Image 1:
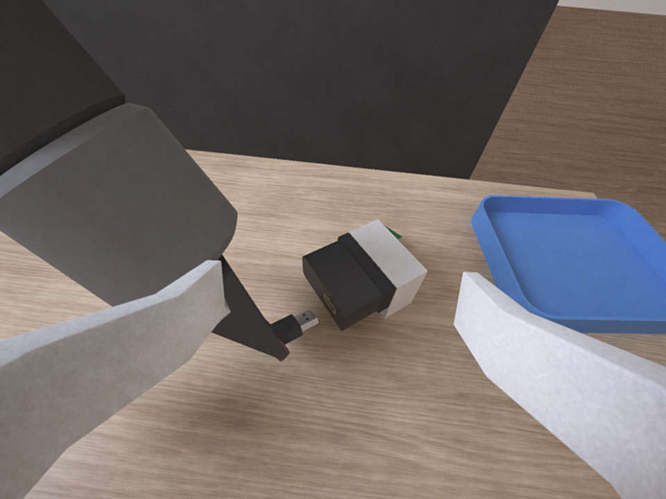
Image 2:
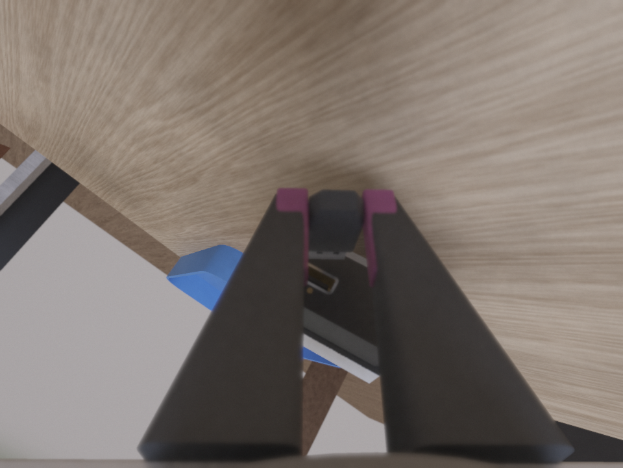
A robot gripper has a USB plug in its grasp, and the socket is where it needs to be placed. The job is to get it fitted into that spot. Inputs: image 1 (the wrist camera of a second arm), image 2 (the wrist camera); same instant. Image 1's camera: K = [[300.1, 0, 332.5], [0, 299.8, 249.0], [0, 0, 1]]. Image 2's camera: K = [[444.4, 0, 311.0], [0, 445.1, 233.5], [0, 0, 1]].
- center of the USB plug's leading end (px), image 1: (314, 315)
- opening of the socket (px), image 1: (329, 303)
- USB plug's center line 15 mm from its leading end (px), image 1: (293, 326)
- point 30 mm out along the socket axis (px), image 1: (287, 325)
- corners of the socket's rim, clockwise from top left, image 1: (324, 294), (334, 309), (334, 313), (324, 298)
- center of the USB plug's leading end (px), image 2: (326, 252)
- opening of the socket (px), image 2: (317, 277)
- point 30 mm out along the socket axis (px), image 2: (321, 244)
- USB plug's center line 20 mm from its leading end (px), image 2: (332, 228)
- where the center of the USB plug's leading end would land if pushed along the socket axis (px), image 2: (324, 264)
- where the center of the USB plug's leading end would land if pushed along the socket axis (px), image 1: (329, 307)

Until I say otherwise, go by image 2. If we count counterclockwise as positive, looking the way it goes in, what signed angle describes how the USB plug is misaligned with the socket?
28.3°

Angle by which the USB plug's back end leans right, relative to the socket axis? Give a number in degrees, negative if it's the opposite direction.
1.2

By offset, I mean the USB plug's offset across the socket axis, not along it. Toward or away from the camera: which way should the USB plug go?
Toward the camera

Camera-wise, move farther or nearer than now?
Nearer

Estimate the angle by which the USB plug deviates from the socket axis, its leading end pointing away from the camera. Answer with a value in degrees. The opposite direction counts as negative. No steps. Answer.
0.7
